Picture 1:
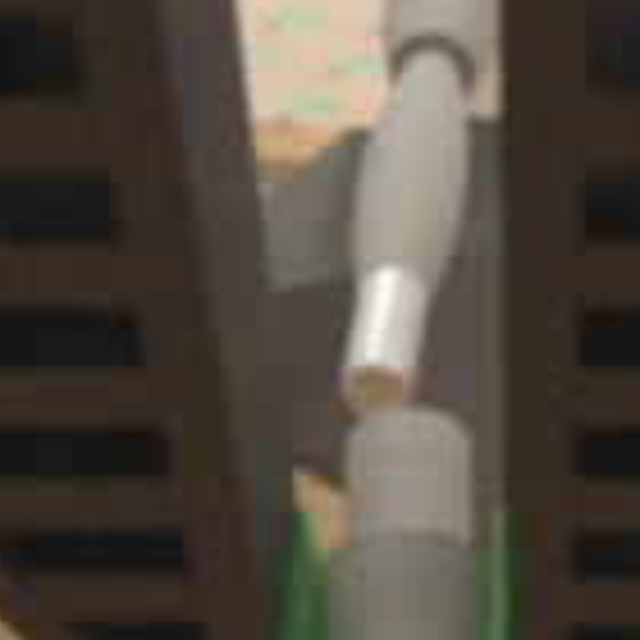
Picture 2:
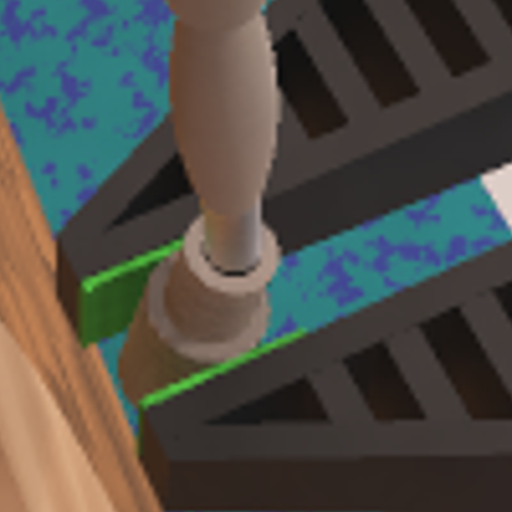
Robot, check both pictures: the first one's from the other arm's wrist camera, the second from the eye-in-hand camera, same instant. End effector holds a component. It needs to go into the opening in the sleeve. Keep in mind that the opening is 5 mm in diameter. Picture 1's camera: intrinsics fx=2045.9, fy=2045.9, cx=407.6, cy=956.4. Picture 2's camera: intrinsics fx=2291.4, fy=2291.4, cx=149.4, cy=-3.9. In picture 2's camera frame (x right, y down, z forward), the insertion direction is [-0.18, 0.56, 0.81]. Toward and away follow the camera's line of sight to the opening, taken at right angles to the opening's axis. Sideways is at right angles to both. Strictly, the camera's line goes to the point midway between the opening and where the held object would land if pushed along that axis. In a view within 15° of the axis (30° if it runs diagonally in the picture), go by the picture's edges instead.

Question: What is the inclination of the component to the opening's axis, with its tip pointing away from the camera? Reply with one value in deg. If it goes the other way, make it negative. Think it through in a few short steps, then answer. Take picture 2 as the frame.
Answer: Tip at [234, 246]
30 mm back along its center line: [220, 52]
If it were straight, that would be at [326, 41]
The difference has a component of 45.3 px toward the camera
At about 11.96 px/mm, that's 45.3 / 11.96 = 3.8 mm
Its back end leans asin(3.8 / 30) = 7° that way, so its tip points away from the camera
Final answer: 7
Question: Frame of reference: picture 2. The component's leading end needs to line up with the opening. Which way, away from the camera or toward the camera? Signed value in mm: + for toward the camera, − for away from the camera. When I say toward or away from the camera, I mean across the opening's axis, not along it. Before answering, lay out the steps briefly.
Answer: Picture 2: tip at [234, 246], opening at [231, 250]
Picture 1: tip at [377, 391], opening at [409, 448]
Let g be the gap along the axis, d the offset away from picture 2's camera, and s the offset to the right in picture 2
s ≈ 0.0 mm
In picture 2 it looks 0.3 mm out along the axis: 0.51 g + 0.86 d = 0.3
In picture 1 it looks 3.6 mm out along the axis: 0.8 g + 0.48 d + 0.37 s = 3.6
Solving: g = 6.7 mm, d = -3.6 mm
Final answer: -3.6
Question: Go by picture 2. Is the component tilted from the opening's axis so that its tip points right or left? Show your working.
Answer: Tip at [234, 246]
30 mm back along its center line: [220, 52]
If it were straight, that would be at [326, 41]
The difference has a component of 91.2 px left
At about 14.73 px/mm, that's 91.2 / 14.73 = 6.2 mm
Its back end leans asin(6.2 / 30) = 12° that way, so its tip points right
Final answer: Right
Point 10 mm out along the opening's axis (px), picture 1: [412, 322]
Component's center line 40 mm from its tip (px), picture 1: [433, 61]
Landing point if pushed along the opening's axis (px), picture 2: [217, 284]
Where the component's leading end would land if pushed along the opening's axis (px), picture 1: [374, 473]
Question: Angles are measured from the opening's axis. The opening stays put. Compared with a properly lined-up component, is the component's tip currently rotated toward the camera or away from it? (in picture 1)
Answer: The tip is rotated 13° toward the camera.
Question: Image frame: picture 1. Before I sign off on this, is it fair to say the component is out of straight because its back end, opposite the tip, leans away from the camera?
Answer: Yes
